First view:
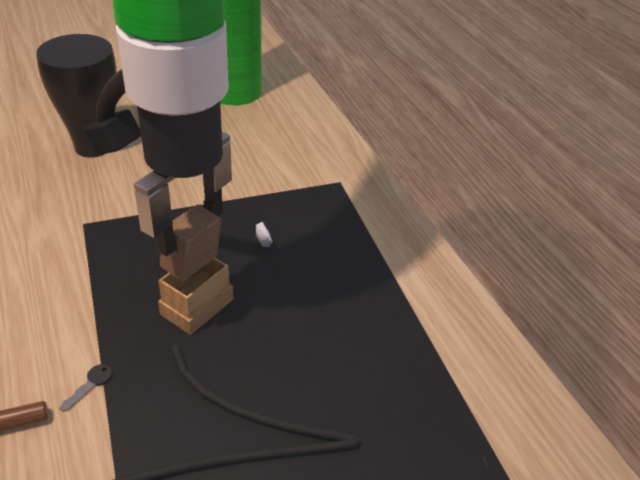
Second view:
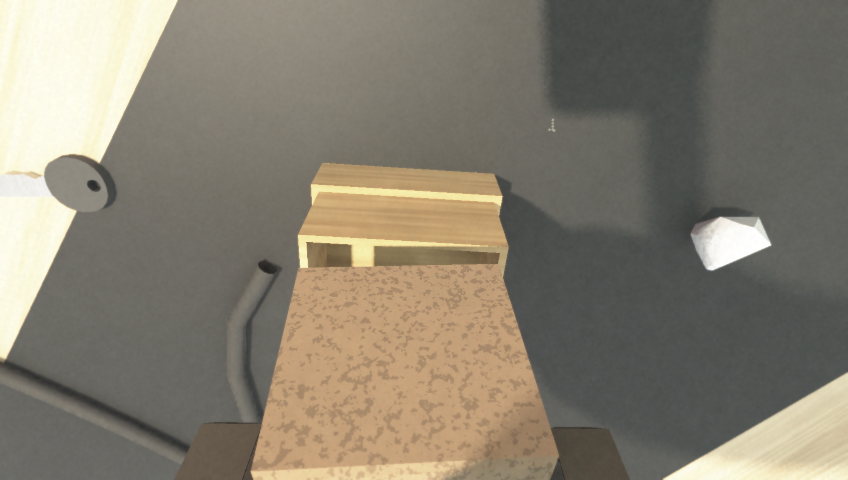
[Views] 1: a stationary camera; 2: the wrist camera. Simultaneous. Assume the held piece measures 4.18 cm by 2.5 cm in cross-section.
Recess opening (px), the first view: (194, 272)
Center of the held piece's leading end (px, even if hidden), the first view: (188, 261)
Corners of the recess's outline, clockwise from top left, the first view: (161, 280), (200, 251), (225, 265), (186, 296)
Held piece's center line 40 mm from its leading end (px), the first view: (191, 226)
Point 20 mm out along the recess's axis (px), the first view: (192, 255)
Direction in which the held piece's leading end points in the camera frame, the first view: [-0.18, 0.73, 0.66]
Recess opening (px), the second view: (401, 296)
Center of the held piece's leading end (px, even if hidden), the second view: (399, 305)
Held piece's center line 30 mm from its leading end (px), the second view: (404, 426)
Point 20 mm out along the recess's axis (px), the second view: (397, 353)
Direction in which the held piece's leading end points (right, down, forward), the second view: [-0.07, -0.59, 0.81]
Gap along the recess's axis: 10 mm
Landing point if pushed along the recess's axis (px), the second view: (401, 281)
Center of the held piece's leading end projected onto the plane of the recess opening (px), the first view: (189, 270)

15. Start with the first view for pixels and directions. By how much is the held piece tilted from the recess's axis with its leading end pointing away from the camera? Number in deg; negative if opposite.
+2

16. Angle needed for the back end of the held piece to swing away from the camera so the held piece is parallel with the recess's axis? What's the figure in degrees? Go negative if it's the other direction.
+2

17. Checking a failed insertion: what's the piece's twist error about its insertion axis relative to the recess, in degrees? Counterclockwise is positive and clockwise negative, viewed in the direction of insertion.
2°

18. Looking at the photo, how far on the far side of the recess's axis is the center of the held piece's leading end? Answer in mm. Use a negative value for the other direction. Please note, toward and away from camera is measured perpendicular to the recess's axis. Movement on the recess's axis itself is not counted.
+4

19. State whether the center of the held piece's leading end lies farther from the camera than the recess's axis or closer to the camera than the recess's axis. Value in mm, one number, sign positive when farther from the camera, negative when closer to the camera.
+4
